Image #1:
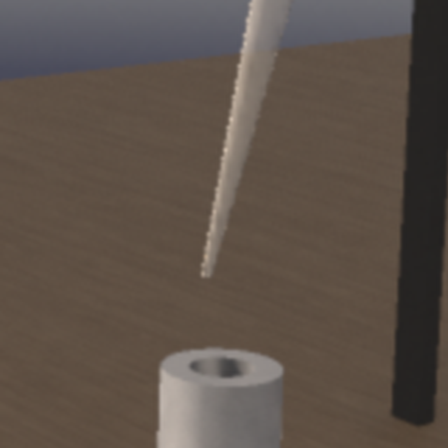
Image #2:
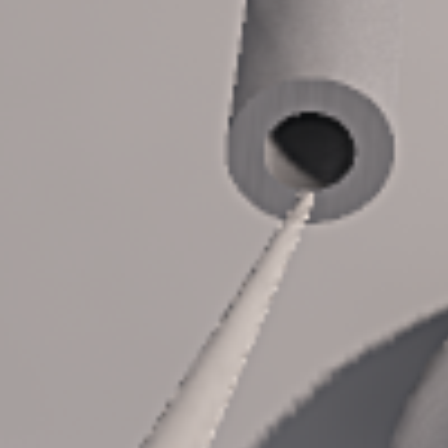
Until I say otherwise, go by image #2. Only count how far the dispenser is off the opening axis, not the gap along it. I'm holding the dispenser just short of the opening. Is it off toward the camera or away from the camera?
It's off toward the camera.

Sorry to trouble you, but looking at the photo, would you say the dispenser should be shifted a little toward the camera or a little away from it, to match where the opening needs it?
away

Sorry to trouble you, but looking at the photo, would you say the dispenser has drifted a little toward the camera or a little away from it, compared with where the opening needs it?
toward

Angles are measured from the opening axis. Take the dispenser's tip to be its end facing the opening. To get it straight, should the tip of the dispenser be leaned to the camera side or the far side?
Lean it 2.1° to the far side.

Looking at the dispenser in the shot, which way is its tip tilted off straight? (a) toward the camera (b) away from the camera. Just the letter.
a

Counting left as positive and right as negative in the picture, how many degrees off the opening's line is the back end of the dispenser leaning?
13.0°

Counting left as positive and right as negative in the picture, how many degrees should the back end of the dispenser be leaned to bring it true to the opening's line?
-13.0°

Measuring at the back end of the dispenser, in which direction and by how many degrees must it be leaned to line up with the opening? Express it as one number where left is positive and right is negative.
-13.0°
